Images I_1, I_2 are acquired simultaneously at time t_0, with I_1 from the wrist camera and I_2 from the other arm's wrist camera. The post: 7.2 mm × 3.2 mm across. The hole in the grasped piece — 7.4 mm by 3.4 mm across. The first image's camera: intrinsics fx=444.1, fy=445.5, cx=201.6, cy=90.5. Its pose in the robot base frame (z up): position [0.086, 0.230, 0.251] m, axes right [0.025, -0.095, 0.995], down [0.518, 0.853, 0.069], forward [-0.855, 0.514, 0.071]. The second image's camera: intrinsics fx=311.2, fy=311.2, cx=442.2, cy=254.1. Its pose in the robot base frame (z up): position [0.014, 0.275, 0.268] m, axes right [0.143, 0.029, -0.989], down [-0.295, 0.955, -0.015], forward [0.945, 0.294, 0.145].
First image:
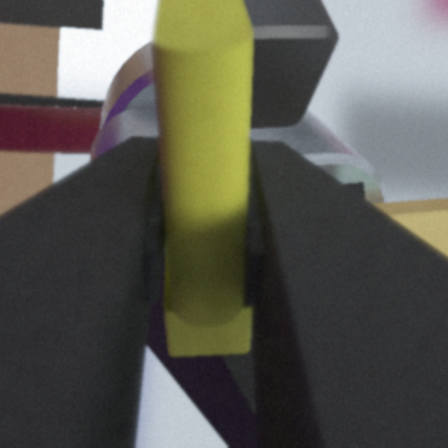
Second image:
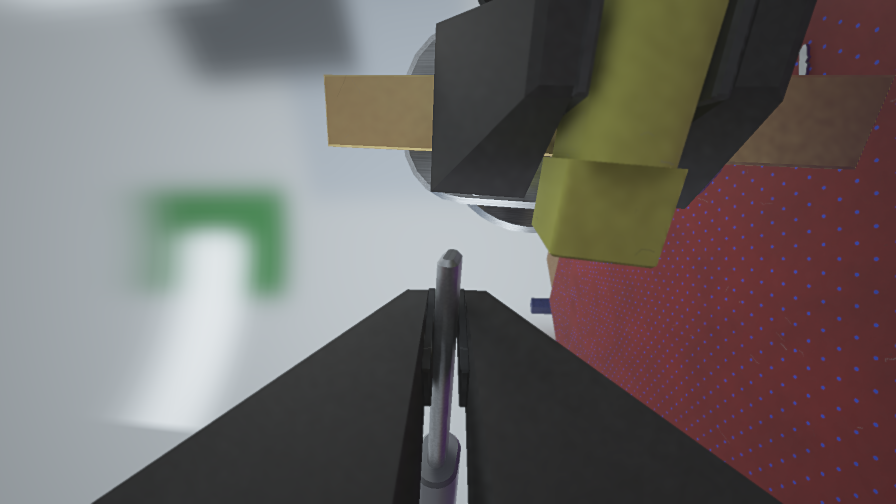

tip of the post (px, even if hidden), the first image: (333, 382)
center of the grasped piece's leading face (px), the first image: (206, 303)
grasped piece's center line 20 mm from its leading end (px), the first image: (204, 190)
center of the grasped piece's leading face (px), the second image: (582, 243)
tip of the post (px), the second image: (450, 254)
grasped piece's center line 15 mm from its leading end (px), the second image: (616, 98)
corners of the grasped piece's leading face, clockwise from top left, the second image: (530, 225), (605, 233), (659, 270), (549, 257)
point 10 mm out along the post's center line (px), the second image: (454, 186)
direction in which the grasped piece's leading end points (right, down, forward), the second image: [-0.08, 0.94, 0.32]
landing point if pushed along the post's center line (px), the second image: (573, 285)
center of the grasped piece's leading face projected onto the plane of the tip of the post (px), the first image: (206, 325)
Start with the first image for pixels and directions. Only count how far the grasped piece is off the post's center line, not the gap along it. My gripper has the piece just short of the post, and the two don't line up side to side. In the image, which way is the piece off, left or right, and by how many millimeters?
Left, 17.4 mm
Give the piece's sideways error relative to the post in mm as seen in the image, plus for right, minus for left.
-17.4 mm
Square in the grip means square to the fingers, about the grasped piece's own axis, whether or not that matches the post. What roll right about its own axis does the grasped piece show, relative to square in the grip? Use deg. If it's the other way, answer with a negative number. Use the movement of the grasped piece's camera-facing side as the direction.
4
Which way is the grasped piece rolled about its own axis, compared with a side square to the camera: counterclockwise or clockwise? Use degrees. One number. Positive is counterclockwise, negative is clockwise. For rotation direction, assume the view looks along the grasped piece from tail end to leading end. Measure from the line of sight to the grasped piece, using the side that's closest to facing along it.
1
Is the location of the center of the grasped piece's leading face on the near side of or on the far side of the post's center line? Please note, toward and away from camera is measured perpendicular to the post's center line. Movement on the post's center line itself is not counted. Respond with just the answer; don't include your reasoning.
far side
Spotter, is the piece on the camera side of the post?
No
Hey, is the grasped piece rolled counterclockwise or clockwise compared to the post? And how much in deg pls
4 deg counterclockwise
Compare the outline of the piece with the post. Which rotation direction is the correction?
Clockwise
